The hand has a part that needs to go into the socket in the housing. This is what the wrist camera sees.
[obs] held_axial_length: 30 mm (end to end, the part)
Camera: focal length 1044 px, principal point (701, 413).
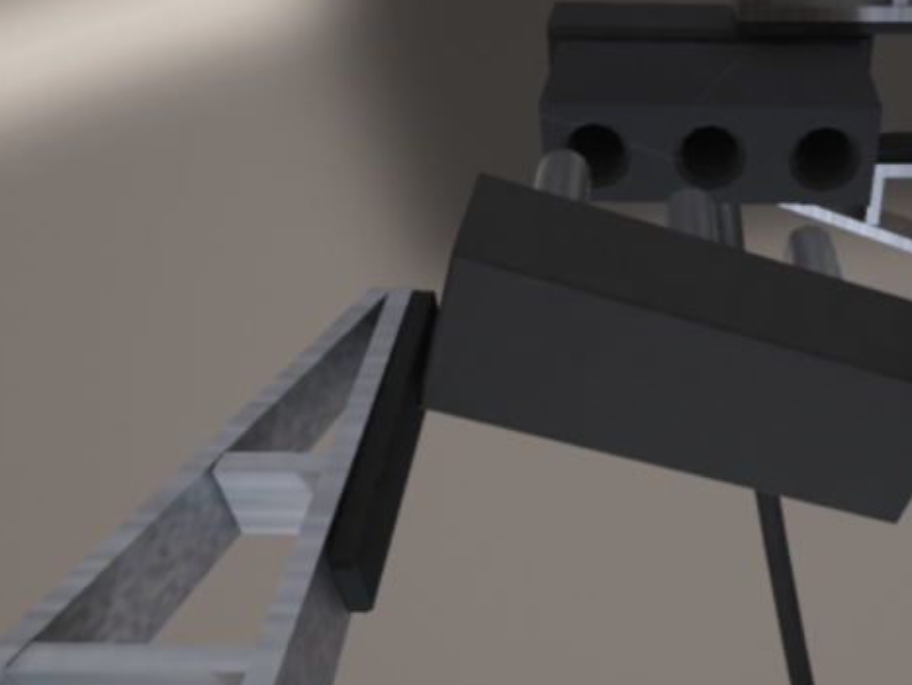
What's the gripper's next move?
Twist the part 18.0 degrees counterclockwise, as seen from its rear end. Shift the part 1.9 mm right and 0.6 mm away from the camera. Then guide it straight in.
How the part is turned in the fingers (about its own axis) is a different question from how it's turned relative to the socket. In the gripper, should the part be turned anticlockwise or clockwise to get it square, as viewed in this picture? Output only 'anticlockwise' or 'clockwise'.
anticlockwise
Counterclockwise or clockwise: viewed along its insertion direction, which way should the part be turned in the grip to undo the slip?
It should be turned counterclockwise in the grip.
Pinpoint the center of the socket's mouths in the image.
(709, 156)
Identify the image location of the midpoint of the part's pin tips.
(689, 211)
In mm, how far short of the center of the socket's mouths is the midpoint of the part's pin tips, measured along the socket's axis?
13.9 mm
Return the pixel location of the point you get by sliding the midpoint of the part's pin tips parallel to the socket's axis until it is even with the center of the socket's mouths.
(691, 150)
